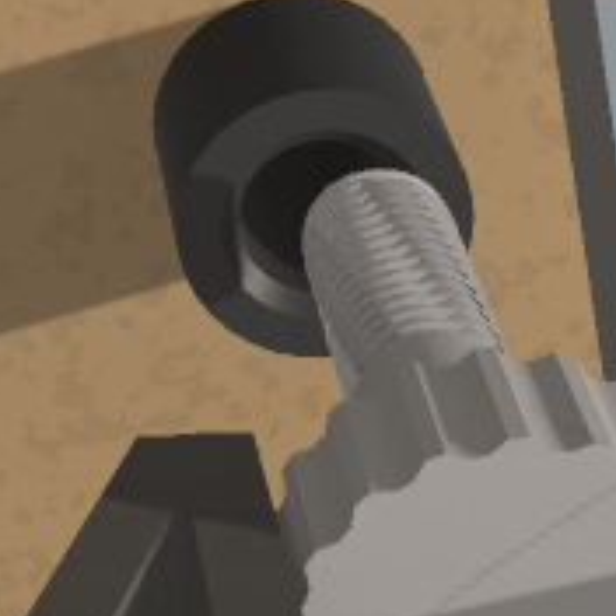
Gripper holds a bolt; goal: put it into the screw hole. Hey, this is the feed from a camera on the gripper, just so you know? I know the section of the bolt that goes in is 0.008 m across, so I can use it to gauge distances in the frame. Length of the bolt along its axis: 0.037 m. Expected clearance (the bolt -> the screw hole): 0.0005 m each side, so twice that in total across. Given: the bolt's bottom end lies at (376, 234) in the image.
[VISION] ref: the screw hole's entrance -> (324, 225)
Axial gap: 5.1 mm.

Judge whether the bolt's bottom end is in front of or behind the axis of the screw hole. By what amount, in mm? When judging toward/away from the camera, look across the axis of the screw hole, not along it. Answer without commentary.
In front, 1 mm
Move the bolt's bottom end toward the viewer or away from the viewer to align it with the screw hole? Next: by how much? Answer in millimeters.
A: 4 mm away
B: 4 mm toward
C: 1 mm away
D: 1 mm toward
C
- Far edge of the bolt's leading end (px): (397, 297)
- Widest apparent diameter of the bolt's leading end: 150 px
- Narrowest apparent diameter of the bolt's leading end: 132 px
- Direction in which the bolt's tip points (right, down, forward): [0.00, -0.34, 0.94]
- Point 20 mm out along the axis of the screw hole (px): (384, 412)
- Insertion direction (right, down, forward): [0.00, -0.34, 0.94]
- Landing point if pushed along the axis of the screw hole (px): (361, 192)
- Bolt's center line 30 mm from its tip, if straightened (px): (486, 549)
